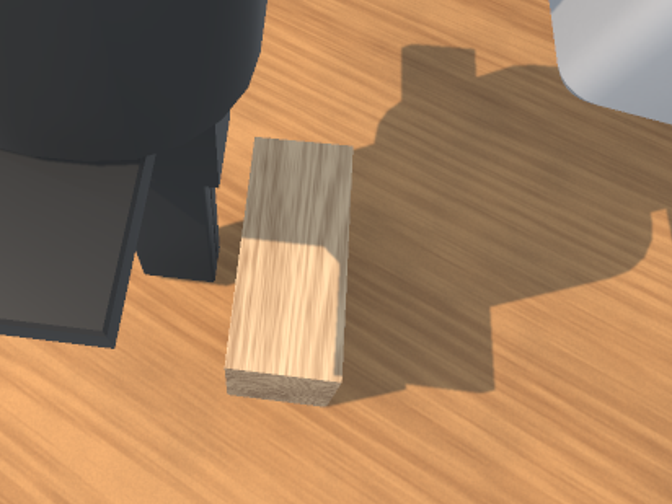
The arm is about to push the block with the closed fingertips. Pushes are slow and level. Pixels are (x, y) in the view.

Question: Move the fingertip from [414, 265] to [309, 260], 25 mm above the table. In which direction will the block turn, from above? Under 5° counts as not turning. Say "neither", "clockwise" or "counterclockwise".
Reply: neither

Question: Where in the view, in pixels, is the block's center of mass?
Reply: [289, 271]
